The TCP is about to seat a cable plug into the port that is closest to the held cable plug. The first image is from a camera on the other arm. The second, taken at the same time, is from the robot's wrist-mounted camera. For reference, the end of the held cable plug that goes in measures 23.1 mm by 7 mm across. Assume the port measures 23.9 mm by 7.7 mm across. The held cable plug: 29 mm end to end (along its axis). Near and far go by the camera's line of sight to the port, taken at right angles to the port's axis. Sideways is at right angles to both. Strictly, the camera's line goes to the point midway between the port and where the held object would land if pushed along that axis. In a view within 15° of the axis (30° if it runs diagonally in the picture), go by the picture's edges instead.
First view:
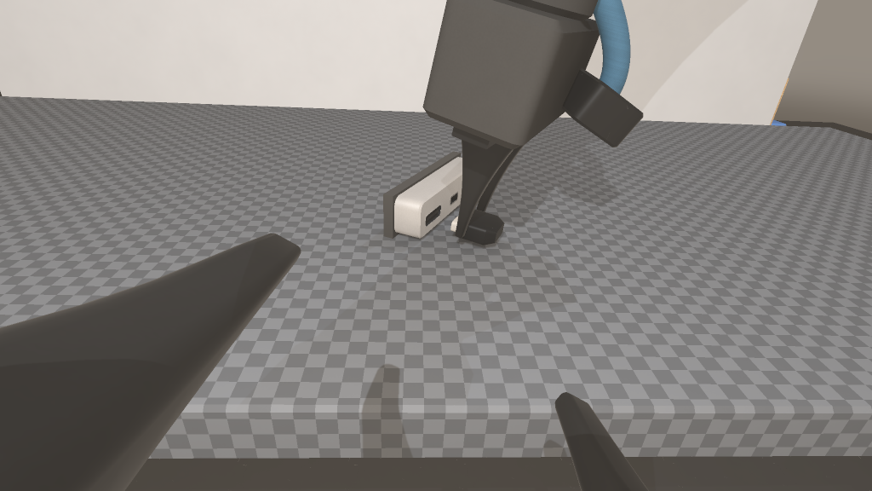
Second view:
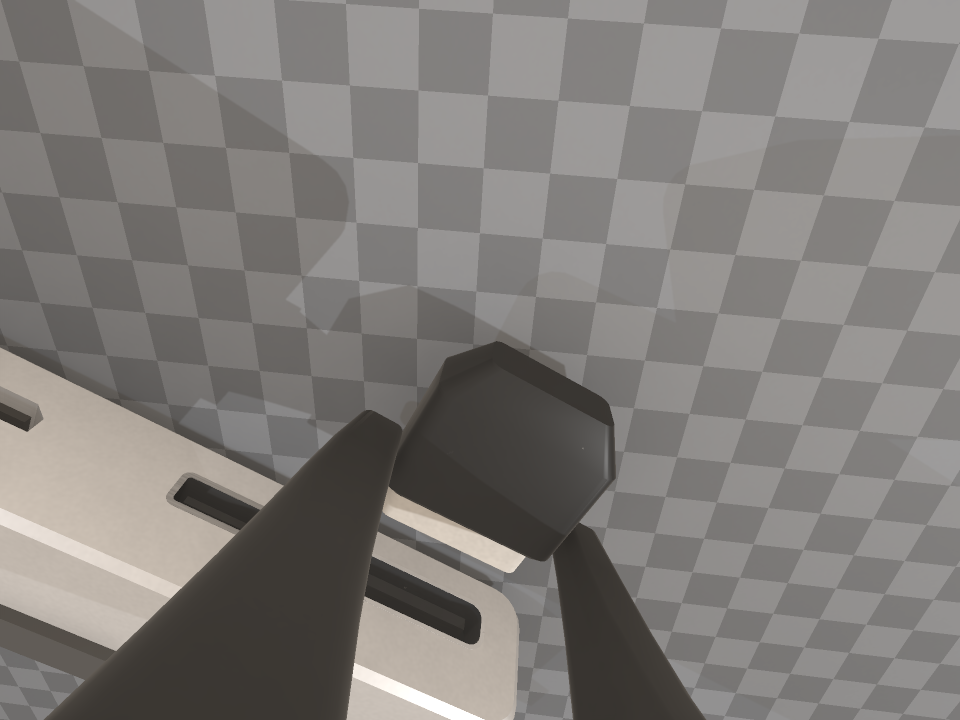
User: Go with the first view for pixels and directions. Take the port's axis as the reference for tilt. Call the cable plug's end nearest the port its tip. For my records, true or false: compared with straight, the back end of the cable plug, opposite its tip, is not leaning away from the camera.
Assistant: False
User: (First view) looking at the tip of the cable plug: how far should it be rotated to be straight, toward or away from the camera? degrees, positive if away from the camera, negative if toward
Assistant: +4°
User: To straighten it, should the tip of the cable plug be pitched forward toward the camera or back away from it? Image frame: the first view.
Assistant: The tip should be pitched back away from the camera.
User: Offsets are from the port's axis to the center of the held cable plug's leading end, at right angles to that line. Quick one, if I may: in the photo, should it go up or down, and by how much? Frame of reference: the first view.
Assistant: Down, 1 mm
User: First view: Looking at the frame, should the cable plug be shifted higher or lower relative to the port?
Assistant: Lower
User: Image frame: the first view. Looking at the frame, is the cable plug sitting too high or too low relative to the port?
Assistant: Too high
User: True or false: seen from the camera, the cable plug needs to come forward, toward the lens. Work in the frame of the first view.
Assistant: True
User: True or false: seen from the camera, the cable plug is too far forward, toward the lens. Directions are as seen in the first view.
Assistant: False
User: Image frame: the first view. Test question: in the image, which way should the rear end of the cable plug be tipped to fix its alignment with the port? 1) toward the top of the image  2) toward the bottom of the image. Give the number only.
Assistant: 1
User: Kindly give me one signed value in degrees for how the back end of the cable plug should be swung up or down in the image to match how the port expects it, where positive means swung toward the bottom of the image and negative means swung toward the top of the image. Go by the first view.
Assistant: -3°
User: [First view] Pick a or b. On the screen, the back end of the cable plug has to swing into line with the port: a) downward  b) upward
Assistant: b
